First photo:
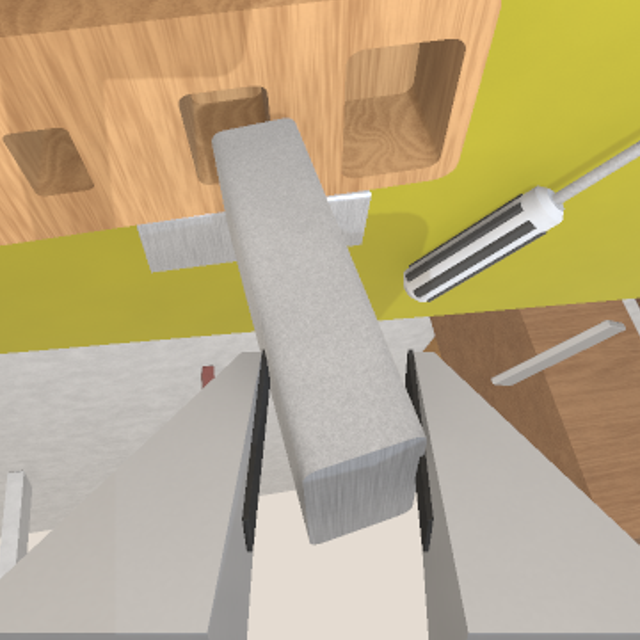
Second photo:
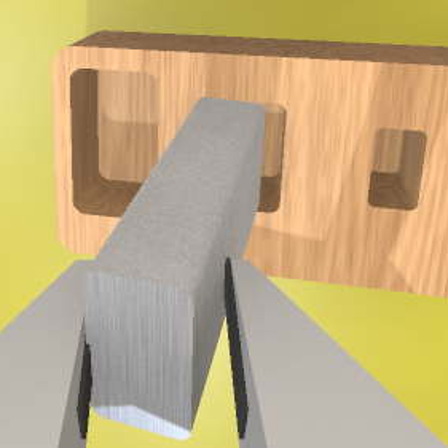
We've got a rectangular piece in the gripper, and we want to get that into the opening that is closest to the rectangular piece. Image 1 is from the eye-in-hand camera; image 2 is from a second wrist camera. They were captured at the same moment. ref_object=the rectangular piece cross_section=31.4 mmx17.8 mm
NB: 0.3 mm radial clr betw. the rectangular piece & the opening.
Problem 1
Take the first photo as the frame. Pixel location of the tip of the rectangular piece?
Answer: (260, 177)
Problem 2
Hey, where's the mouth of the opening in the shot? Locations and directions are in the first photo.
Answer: (230, 139)
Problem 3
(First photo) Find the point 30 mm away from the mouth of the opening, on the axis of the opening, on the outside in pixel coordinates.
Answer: (245, 256)
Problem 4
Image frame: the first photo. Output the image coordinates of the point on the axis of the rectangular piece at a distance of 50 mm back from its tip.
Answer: (326, 380)
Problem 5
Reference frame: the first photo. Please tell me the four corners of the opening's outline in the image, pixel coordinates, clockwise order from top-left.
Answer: (176, 95), (266, 84), (275, 175), (199, 186)
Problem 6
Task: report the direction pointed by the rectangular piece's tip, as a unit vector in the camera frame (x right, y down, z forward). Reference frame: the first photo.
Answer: [-0.30, -0.67, 0.68]
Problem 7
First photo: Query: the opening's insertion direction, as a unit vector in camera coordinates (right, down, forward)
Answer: [-0.19, -0.78, 0.59]
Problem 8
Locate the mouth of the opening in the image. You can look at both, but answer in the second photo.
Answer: (249, 157)
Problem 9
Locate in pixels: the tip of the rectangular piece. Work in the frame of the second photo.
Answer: (228, 154)
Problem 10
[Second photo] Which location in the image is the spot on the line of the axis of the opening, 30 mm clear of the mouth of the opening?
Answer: (242, 203)
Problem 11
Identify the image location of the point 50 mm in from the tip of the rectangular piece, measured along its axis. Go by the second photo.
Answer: (172, 279)
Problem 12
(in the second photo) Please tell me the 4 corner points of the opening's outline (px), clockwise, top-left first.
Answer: (218, 99), (287, 104), (279, 214), (213, 207)
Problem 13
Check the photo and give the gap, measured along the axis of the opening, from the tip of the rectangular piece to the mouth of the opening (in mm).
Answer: 9 mm
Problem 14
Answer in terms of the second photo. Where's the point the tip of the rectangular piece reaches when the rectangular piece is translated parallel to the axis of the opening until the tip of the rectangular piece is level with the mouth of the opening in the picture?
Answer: (230, 143)
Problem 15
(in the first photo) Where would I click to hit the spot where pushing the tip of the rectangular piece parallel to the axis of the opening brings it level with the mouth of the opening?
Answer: (255, 146)
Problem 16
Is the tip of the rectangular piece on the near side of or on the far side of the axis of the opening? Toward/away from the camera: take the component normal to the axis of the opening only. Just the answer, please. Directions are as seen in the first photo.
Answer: far side
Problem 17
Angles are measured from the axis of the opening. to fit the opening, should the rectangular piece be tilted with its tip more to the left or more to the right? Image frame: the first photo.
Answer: right
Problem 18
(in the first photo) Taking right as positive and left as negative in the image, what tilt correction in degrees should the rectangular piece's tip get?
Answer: 7°
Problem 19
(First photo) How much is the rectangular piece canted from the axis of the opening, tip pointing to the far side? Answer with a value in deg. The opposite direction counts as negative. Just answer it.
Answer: 8
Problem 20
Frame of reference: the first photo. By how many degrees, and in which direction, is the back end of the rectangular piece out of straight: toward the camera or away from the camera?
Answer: 8°, toward the camera
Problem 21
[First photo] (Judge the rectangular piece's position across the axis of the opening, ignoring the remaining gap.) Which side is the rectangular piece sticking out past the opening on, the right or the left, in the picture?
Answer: right
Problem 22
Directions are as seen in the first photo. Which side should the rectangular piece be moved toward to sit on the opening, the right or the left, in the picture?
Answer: left
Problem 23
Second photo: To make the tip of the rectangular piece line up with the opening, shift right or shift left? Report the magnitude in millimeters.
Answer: right, 6 mm
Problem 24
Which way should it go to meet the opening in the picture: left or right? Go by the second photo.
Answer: Right
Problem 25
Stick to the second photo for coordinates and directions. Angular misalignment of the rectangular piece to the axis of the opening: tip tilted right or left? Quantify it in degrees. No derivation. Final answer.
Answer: right, 6 degrees
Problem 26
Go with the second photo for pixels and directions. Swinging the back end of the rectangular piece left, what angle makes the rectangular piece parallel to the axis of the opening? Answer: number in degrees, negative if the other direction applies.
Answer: -6
